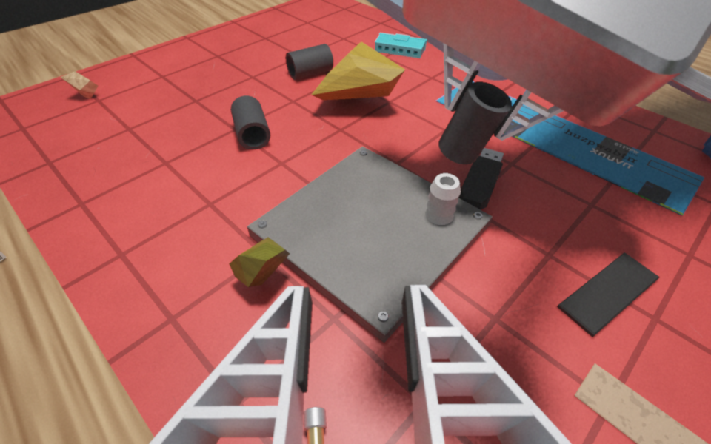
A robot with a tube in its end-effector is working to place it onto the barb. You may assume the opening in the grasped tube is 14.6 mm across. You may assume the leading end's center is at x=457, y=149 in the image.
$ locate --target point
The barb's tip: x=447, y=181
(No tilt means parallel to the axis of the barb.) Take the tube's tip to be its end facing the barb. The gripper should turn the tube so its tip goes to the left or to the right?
So the tip goes to the right.
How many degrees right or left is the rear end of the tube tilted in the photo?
15° right.
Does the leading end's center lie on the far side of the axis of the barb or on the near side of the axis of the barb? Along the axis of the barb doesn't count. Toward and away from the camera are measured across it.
far side
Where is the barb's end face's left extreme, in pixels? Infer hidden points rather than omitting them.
x=435, y=178
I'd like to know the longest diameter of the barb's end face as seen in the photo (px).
24 px
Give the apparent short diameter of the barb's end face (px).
16 px
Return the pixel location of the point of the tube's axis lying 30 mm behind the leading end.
x=489, y=98
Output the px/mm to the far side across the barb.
1.4
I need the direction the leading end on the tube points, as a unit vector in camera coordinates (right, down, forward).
[-0.24, 0.57, 0.78]
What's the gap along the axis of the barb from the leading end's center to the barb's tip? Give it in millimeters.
6.4 mm
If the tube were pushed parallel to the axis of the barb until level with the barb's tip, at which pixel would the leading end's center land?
x=454, y=160
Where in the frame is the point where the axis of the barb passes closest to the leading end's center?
x=449, y=170
